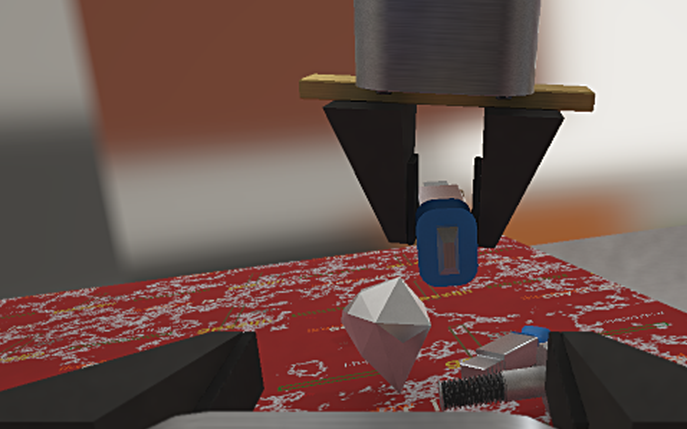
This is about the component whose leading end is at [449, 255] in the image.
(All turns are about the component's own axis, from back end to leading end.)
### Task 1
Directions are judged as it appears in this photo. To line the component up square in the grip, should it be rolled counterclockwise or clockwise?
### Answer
Clockwise
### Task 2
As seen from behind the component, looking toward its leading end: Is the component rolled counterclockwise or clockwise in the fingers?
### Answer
Clockwise
